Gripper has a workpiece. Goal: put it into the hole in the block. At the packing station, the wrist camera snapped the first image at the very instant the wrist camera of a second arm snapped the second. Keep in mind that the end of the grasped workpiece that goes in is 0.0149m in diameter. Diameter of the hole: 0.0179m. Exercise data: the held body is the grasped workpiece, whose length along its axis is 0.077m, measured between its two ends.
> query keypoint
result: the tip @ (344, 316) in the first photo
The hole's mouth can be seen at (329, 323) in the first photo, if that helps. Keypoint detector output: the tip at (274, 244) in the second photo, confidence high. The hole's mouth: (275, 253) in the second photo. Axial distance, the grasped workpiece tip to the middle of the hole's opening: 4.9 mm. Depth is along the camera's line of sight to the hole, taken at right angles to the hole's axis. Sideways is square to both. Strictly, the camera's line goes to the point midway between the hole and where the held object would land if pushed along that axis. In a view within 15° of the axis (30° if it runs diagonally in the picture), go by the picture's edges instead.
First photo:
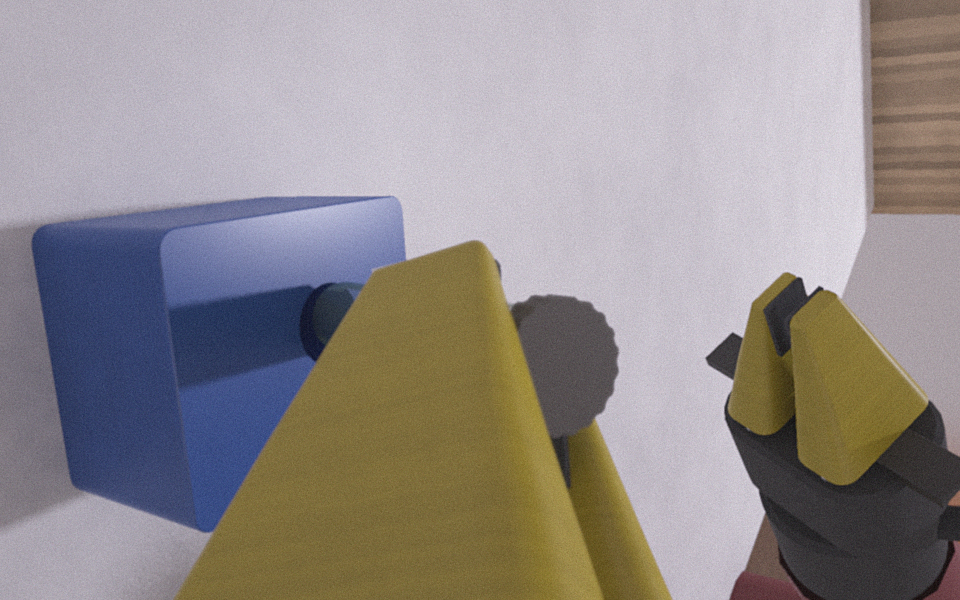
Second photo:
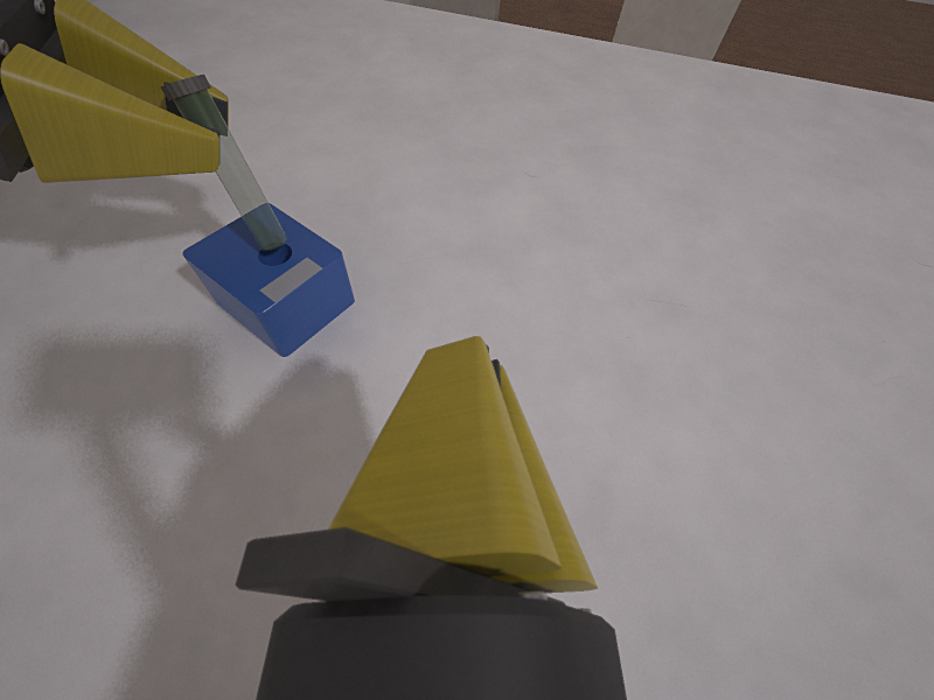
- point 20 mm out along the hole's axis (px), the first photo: (402, 331)
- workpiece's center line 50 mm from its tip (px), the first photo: (461, 343)
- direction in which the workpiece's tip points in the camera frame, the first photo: [-0.51, -0.07, 0.86]
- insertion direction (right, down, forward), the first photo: [-0.83, -0.07, 0.55]
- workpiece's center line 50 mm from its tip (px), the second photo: (220, 147)
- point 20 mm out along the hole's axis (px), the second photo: (262, 225)
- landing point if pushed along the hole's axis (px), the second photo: (277, 251)
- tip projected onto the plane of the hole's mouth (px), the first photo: (327, 314)
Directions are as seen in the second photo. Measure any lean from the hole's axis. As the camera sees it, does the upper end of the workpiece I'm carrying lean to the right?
No
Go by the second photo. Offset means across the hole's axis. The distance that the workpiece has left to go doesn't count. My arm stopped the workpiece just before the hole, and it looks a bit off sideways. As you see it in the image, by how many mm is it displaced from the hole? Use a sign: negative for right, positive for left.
-2 mm
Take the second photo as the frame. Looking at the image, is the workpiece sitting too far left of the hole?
No
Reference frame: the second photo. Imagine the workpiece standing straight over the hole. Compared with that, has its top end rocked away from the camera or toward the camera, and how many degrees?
Away from the camera, 25 degrees.
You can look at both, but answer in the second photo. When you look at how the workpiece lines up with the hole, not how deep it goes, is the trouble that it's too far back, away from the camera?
Yes
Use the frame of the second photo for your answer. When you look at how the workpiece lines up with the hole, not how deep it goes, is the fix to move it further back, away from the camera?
No
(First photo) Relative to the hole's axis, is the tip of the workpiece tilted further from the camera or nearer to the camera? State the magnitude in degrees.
further, 25°
